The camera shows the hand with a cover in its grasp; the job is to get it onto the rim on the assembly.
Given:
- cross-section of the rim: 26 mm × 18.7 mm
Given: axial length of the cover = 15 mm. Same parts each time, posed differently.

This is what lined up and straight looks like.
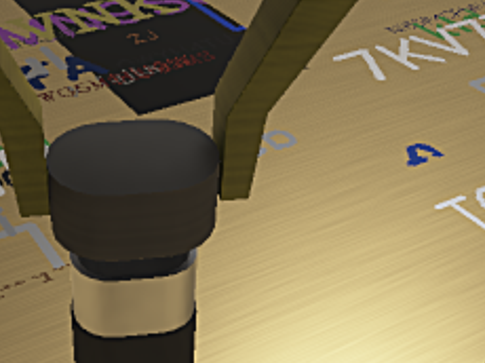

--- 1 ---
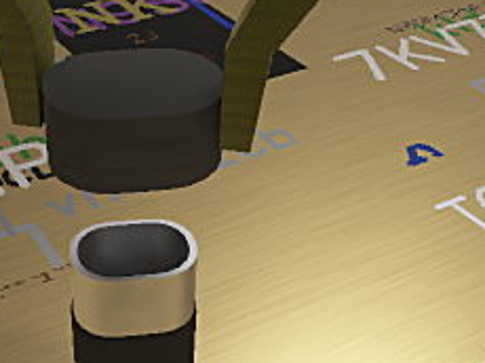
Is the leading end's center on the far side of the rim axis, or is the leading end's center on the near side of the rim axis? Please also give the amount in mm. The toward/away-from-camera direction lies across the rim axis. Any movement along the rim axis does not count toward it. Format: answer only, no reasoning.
0.1 mm to the far side

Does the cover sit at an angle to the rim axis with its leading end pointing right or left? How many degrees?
0.1° left

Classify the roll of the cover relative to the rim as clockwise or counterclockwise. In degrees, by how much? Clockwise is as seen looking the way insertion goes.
0.0°

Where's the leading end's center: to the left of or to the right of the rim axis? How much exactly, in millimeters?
0.3 mm right

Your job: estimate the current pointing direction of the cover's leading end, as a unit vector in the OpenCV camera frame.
[0.01, 0.80, 0.60]

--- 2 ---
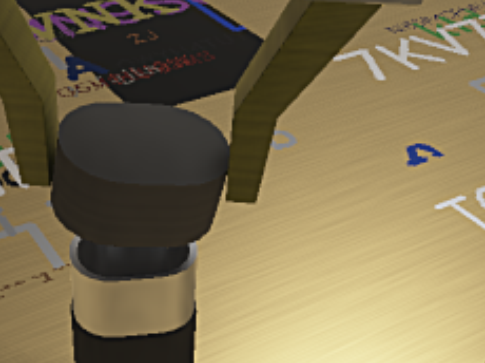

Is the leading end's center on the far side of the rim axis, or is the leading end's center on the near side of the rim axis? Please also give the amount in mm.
0.9 mm to the far side

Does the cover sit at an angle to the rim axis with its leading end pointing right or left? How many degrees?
9.3° left

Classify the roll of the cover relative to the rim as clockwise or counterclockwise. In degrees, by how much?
1.3° counterclockwise

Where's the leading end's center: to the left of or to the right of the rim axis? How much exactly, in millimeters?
0.1 mm left

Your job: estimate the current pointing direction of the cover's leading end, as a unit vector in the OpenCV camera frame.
[-0.15, 0.75, 0.64]

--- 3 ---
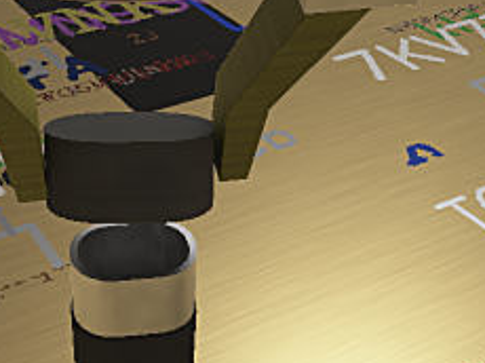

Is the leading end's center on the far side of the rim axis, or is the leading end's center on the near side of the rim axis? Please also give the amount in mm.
0.1 mm to the near side

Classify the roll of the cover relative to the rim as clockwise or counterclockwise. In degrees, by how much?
7.7° clockwise

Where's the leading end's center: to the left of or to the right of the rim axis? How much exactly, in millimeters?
0.6 mm left

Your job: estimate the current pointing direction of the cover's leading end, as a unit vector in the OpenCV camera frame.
[0.01, 0.95, 0.32]

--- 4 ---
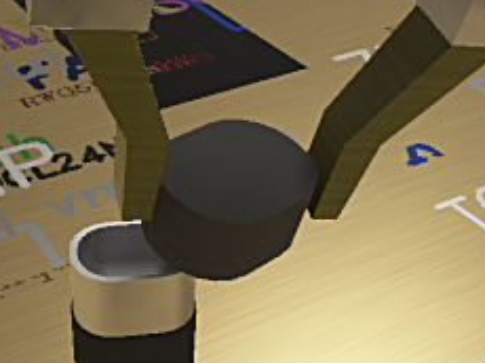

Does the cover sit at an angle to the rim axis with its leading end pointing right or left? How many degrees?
9.9° left

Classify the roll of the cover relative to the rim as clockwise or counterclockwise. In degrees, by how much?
33.3° counterclockwise

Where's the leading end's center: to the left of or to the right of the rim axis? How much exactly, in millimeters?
17.0 mm right

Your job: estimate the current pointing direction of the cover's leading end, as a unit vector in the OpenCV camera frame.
[-0.15, 0.73, 0.67]

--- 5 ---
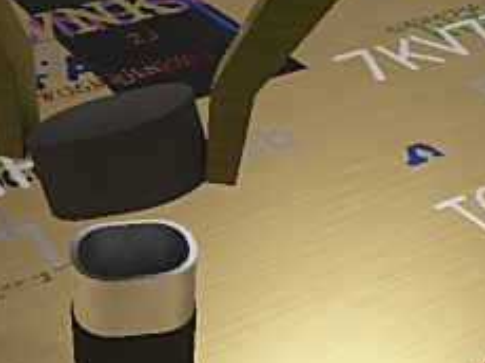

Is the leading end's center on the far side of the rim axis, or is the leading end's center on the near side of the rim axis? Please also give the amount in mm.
0.6 mm to the near side

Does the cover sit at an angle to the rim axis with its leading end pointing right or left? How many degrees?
16.5° right

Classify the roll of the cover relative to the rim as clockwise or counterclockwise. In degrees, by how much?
20.3° clockwise

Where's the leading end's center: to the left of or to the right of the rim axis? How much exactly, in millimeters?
0.3 mm left

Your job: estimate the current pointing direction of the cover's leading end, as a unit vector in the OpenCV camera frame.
[0.29, 0.89, 0.36]

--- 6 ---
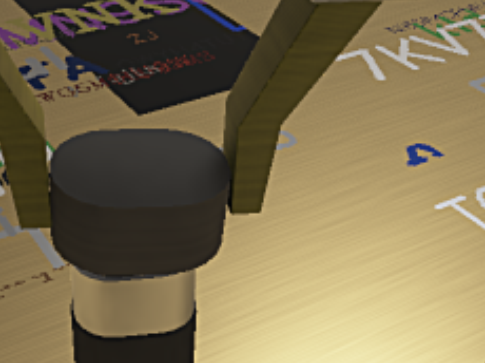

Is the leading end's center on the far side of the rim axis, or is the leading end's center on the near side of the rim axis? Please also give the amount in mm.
6.6 mm to the near side

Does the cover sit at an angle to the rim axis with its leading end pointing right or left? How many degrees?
2.9° left

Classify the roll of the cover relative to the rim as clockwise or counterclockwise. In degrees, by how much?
1.3° clockwise

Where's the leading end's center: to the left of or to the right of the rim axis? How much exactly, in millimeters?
0.6 mm right

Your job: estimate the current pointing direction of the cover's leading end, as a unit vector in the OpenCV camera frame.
[-0.04, 0.80, 0.59]

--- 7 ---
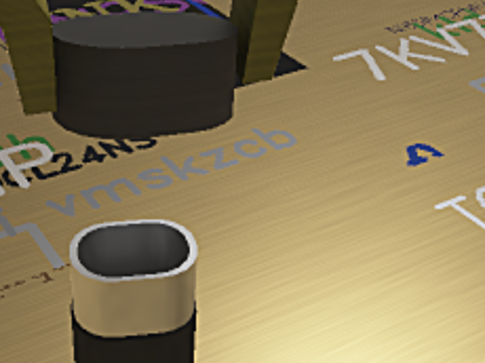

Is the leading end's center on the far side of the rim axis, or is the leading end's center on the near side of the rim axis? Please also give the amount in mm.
1.1 mm to the near side

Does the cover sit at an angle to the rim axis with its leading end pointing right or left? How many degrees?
0.8° left

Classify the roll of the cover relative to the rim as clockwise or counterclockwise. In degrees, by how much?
12.5° counterclockwise

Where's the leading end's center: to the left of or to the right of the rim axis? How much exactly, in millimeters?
1.8 mm right

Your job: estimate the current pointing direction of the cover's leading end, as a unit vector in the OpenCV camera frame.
[-0.01, 0.91, 0.42]
